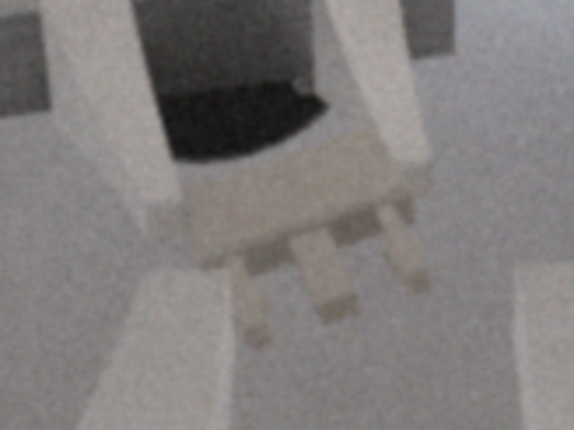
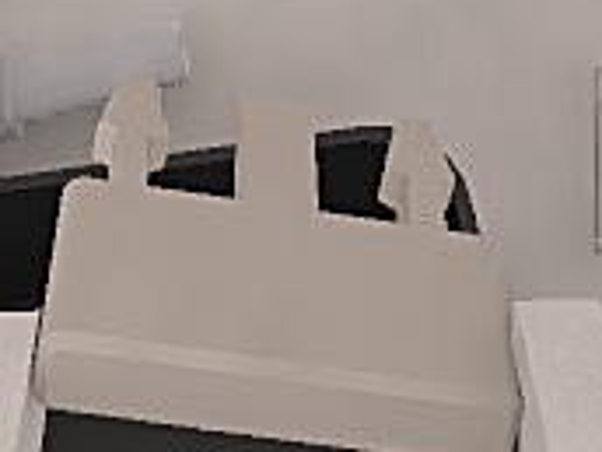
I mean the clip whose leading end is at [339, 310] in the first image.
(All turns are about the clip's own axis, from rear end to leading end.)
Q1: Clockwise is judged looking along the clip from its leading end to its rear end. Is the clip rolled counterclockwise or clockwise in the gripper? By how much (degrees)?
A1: Counterclockwise, 11°
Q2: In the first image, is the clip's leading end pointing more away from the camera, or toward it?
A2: Toward
